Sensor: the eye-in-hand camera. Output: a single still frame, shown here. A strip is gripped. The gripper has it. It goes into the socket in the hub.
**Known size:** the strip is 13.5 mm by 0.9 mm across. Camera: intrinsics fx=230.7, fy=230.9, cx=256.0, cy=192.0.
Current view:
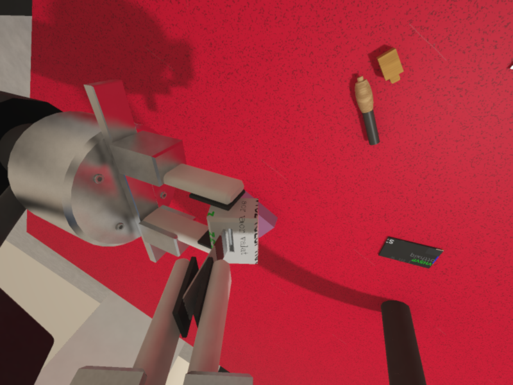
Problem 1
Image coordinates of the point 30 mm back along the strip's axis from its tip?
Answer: [191, 299]

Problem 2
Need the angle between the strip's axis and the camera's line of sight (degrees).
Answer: 51 deg

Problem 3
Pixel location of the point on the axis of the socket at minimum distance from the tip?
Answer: [230, 241]

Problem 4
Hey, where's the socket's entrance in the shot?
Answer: [230, 241]

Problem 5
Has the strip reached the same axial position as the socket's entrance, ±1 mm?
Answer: yes

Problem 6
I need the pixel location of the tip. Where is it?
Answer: [225, 240]

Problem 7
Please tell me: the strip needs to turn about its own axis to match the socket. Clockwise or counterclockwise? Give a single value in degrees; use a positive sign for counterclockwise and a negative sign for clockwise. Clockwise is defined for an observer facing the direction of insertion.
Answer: 0

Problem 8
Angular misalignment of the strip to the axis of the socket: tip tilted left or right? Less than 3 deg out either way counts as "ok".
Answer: right

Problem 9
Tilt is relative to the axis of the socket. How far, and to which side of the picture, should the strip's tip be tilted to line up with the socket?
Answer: 14° to the left

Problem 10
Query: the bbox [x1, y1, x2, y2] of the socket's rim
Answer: [227, 229, 233, 251]

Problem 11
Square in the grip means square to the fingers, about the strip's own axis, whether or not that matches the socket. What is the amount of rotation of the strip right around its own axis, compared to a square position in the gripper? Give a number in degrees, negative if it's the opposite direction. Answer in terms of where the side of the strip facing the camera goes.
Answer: 0

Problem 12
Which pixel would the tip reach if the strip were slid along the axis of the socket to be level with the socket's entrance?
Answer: [225, 239]

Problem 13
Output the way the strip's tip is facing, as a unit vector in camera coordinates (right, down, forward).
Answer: [0.29, -0.54, 0.79]
